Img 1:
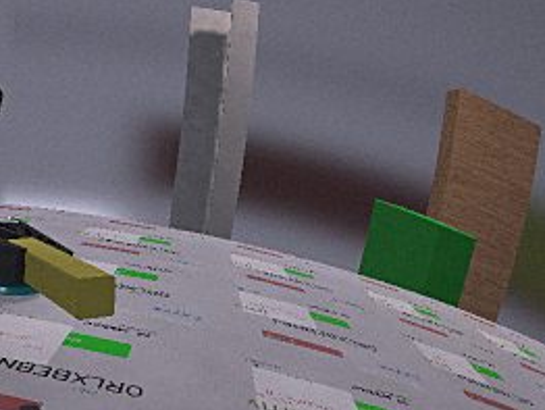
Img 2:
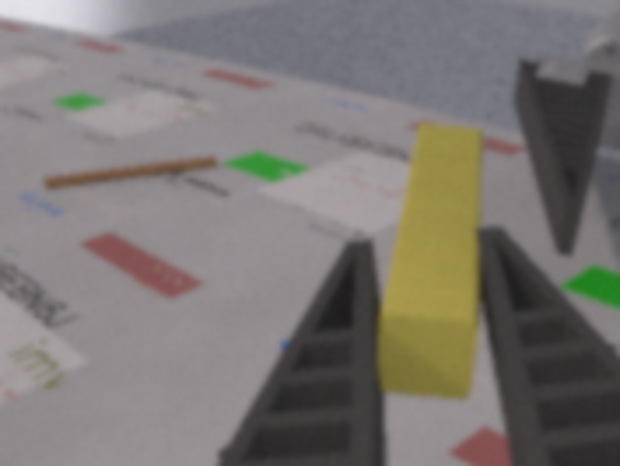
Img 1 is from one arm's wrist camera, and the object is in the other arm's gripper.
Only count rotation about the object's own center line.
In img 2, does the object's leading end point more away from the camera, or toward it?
away

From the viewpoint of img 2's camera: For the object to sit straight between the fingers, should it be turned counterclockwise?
yes
